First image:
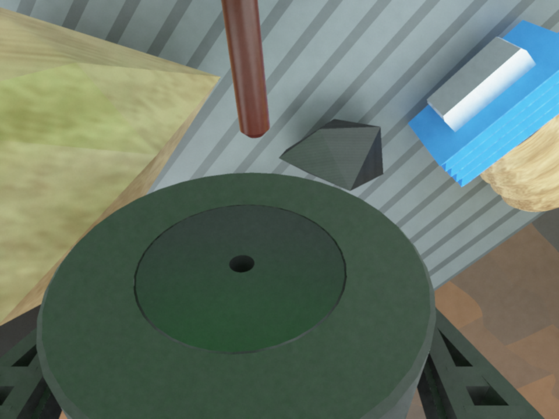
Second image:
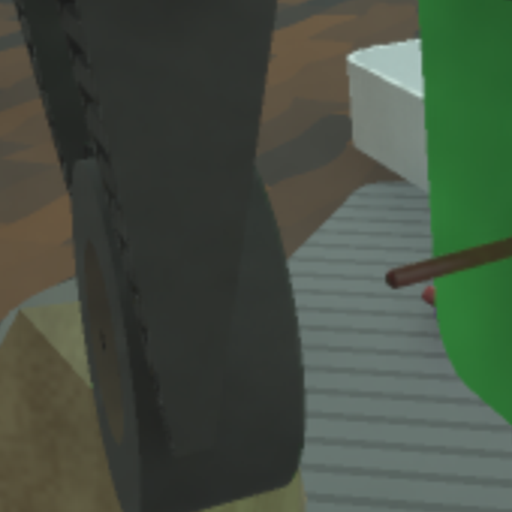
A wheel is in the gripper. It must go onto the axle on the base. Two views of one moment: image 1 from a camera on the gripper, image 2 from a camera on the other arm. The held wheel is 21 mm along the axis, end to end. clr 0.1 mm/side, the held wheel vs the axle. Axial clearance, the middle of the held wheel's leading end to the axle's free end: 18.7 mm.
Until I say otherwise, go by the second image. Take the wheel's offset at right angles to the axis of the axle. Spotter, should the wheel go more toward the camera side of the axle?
Yes
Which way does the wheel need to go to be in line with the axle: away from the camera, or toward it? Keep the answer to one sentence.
It needs to go toward the camera.
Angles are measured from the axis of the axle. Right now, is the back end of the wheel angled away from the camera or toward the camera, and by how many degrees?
Away from the camera, 3.6 degrees
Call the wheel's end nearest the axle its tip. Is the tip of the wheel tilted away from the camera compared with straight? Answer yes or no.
no
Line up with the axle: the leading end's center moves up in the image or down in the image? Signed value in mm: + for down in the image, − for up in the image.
1.1
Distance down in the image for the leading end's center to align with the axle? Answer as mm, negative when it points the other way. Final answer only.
1.1
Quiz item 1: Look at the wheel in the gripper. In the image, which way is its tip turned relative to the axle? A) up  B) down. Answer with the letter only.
B
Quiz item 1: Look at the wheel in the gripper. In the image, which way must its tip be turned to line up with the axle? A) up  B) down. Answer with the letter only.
A
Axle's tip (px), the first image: [255, 134]
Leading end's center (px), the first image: [241, 263]
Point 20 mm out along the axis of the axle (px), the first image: [272, 270]
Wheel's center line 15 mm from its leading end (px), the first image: [247, 335]
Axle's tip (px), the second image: [387, 280]
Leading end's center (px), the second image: [255, 307]
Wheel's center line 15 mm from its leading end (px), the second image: [147, 331]
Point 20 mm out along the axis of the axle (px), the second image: [255, 316]
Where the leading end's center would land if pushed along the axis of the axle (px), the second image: [377, 275]
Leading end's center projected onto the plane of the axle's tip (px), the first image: [218, 135]
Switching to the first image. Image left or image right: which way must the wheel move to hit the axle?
Image right
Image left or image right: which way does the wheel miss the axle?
Image left
